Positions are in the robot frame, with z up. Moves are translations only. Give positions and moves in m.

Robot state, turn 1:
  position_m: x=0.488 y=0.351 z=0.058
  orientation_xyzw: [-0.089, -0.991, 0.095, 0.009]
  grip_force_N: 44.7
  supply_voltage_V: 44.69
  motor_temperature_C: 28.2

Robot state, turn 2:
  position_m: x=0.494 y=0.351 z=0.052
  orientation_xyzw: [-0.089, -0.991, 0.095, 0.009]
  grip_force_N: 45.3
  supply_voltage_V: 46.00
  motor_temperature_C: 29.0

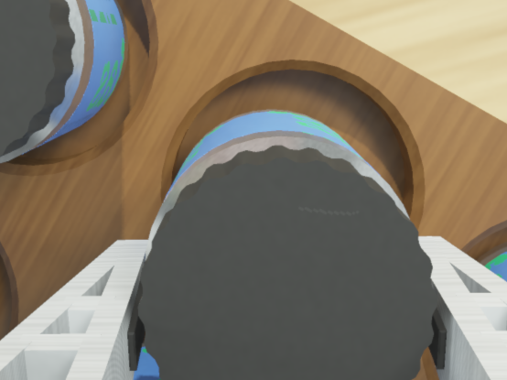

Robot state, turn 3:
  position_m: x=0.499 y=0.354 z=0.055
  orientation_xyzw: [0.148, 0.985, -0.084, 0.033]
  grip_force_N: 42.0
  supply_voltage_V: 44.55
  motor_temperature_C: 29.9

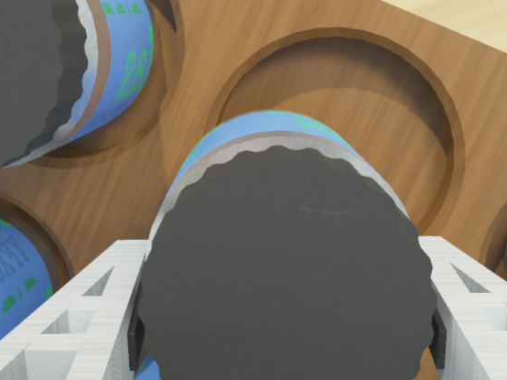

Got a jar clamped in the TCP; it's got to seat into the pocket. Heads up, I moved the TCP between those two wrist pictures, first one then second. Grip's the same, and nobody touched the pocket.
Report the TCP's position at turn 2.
x=0.494 y=0.351 z=0.052
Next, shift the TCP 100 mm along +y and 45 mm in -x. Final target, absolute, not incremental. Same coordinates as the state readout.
x=0.454 y=0.454 z=0.055
